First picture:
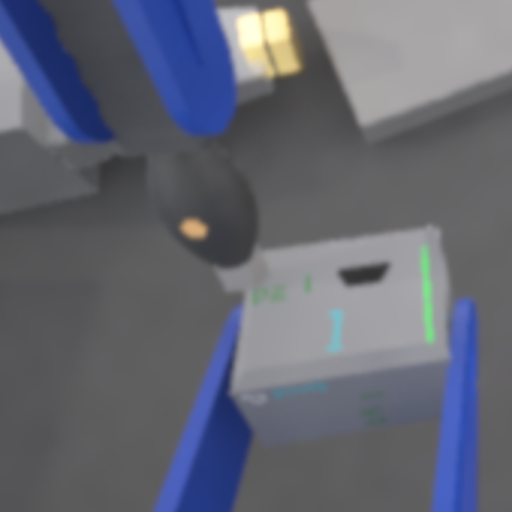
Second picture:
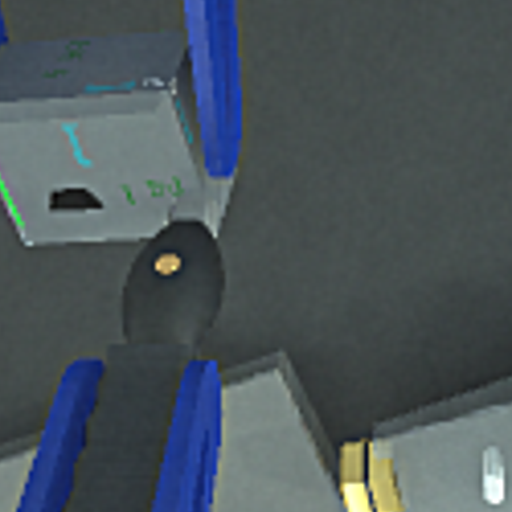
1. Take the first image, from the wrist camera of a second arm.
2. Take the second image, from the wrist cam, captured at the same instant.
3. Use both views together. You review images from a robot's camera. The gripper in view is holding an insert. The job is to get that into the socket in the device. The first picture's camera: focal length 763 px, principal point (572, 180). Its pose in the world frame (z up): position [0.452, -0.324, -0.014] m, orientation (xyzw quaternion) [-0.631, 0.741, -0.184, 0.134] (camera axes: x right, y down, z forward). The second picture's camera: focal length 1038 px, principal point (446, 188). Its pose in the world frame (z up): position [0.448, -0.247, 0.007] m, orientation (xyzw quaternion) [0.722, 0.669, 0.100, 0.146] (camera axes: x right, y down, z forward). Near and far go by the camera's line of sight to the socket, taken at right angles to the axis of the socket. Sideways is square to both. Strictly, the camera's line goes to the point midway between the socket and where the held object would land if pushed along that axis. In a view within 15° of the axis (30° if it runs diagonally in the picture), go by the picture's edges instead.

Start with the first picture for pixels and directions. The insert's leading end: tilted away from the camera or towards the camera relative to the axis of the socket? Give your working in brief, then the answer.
If it were straight, the insert would be seen about 44° from end-on
It's seen about 49° from end-on
Its back end leans 49 - 44 = 5° away from the camera, so its leading end points towards the camera
Answer: towards
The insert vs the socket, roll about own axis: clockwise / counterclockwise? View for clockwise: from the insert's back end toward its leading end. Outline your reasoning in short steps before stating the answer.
Across its leading end, its midline runs from (221, 284) to (268, 281)
Matched to the socket, that would run from (220, 287) to (269, 279)
So it's rolled about 8° clockwise
Answer: clockwise
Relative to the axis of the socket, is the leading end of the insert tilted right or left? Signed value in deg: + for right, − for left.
0
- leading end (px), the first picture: (244, 283)
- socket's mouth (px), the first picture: (364, 275)
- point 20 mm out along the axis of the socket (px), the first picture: (331, 170)
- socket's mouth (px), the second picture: (73, 199)
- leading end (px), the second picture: (194, 202)
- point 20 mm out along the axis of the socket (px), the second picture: (17, 313)
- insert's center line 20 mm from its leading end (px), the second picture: (165, 326)
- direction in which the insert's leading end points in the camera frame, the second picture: [-0.01, -0.70, 0.71]
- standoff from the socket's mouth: 0.4 mm
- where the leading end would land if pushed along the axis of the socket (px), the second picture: (195, 200)
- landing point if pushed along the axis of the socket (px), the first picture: (245, 284)
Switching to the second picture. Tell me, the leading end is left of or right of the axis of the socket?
right
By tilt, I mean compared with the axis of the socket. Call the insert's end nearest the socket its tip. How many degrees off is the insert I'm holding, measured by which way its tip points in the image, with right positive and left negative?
-5°
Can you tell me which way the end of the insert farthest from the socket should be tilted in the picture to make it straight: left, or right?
Left
